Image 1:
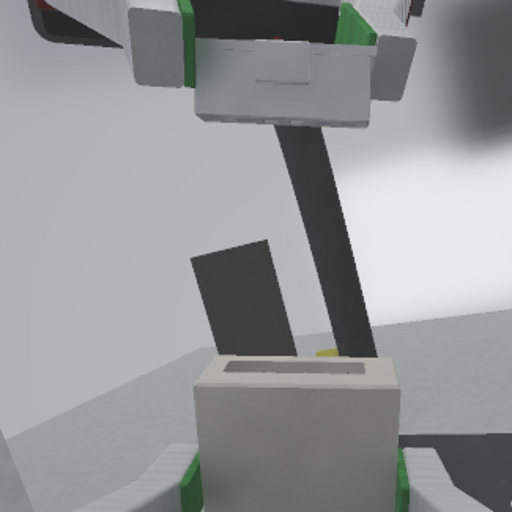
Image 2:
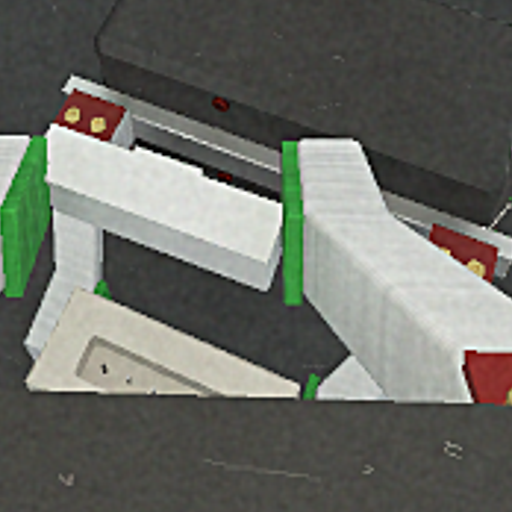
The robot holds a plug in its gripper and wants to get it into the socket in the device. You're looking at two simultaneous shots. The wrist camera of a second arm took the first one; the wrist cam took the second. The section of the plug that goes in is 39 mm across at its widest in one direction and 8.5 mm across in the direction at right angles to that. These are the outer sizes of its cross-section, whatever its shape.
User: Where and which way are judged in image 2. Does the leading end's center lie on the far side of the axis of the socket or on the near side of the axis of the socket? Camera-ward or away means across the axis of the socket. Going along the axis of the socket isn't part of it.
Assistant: Far side
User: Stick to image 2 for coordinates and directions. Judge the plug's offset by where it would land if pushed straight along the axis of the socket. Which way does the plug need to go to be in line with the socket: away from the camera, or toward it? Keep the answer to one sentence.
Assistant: It needs to go toward the camera.
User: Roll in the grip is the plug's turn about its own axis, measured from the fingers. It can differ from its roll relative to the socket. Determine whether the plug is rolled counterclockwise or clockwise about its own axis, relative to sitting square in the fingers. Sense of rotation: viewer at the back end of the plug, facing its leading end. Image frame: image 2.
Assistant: Clockwise
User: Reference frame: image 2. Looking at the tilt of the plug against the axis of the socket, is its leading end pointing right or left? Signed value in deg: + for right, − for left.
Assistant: 4
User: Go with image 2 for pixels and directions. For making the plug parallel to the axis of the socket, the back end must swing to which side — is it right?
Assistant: Yes
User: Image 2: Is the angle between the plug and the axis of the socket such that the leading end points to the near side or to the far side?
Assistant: Far side
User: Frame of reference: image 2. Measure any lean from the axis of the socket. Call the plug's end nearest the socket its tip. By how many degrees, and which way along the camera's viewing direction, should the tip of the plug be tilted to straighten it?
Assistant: 3° toward the camera
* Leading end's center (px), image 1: (283, 122)
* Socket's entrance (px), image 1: (295, 367)
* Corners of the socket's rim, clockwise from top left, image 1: (229, 360), (364, 362), (365, 374), (221, 372)
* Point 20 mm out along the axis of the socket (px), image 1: (293, 298)
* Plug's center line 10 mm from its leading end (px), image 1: (284, 74)
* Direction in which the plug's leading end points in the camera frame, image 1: [-0.04, 0.97, 0.22]
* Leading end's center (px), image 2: (165, 225)
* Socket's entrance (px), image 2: (165, 392)
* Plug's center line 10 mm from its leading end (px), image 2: (157, 202)
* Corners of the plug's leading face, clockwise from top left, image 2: (74, 165), (285, 242), (267, 293), (51, 209)
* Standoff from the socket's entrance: 63 mm
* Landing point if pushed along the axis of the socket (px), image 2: (184, 355)
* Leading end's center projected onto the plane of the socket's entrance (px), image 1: (290, 378)
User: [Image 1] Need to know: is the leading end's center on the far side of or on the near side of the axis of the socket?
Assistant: Near side
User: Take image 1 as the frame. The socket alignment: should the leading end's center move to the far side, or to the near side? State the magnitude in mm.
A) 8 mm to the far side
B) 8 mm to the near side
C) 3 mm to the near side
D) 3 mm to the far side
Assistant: A
